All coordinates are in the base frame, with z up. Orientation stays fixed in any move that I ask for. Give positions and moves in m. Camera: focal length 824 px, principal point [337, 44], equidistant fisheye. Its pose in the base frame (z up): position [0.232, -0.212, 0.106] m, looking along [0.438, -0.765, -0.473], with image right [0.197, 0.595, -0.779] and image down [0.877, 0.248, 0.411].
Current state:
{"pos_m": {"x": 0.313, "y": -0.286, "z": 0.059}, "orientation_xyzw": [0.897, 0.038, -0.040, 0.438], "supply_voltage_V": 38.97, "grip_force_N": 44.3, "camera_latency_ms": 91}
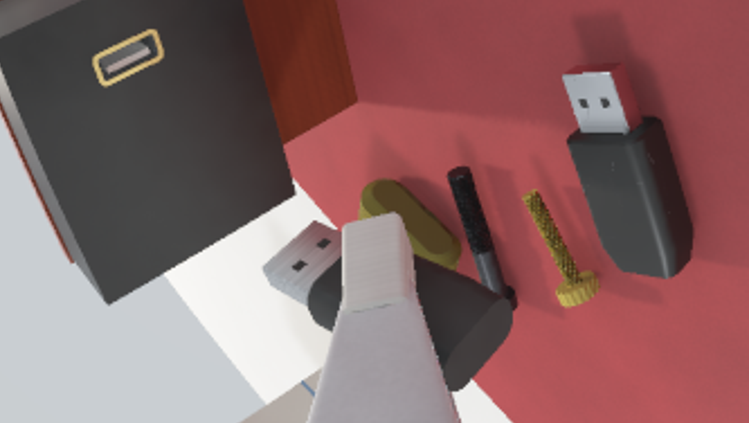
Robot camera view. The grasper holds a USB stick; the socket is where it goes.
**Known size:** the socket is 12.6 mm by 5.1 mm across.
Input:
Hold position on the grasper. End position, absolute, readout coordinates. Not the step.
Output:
{"x": 0.313, "y": -0.286, "z": 0.059}
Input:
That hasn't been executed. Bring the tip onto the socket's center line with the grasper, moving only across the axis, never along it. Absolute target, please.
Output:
{"x": 0.294, "y": -0.286, "z": 0.058}
